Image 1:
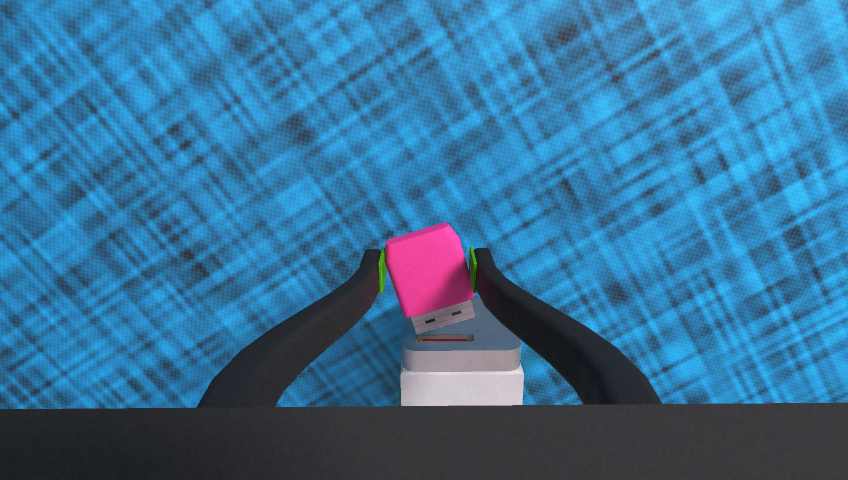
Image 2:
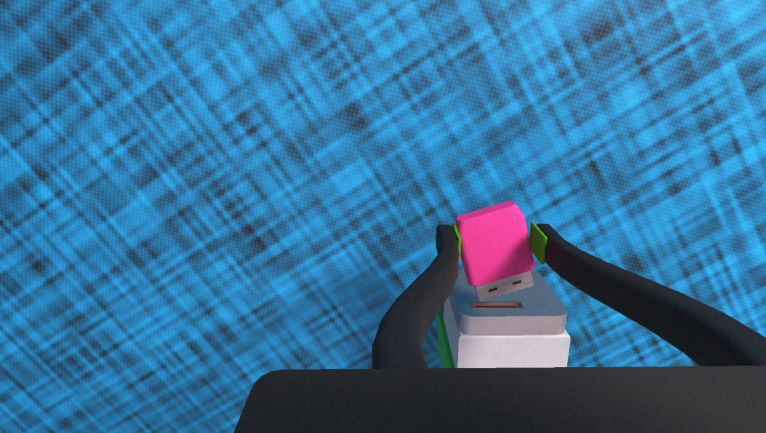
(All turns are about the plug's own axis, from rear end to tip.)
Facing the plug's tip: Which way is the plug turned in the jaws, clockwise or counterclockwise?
Clockwise
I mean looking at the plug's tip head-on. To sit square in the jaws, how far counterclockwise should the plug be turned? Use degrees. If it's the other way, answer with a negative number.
+4
